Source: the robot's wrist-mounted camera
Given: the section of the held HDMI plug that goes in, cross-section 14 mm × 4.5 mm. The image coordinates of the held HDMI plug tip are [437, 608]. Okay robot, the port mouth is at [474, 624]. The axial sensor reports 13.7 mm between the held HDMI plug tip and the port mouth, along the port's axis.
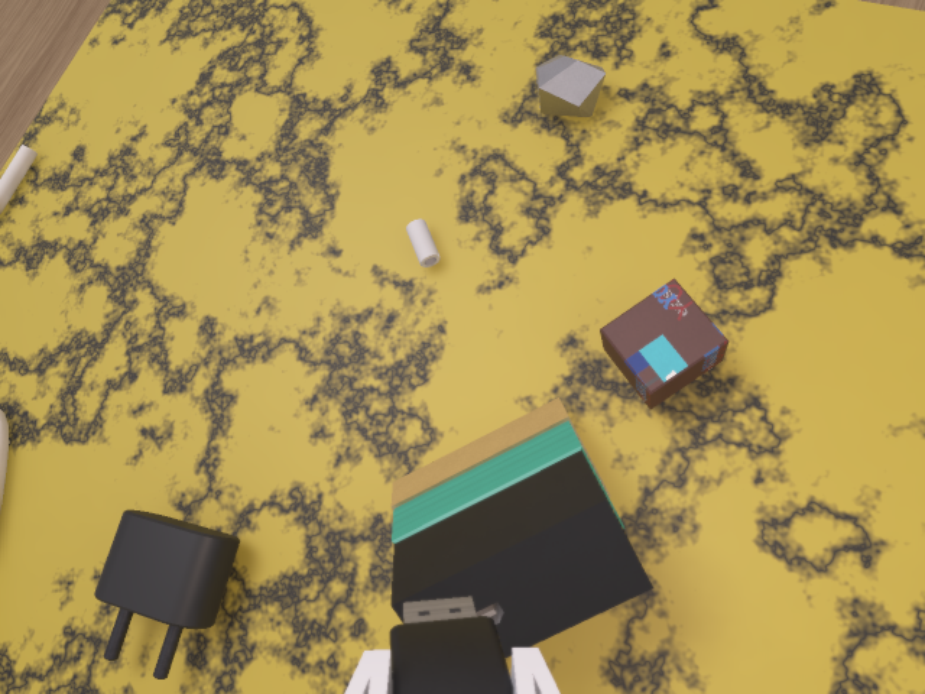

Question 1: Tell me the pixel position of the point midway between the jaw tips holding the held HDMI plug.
[451, 682]

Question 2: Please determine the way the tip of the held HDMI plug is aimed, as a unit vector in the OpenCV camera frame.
[-0.14, -0.26, 0.96]

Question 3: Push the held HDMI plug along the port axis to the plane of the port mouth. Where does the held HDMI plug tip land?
[435, 567]

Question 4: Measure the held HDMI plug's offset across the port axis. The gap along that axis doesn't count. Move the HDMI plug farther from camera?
Yes

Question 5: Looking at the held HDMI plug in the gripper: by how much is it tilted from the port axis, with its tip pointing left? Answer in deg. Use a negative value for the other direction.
5

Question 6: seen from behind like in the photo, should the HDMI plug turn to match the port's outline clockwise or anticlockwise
anticlockwise

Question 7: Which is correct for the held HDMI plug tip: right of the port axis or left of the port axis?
left

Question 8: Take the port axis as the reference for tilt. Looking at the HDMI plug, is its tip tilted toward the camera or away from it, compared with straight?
away

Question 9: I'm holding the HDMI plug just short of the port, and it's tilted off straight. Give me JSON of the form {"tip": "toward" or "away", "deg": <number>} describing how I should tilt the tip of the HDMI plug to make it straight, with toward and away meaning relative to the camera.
{"tip": "toward", "deg": 2}
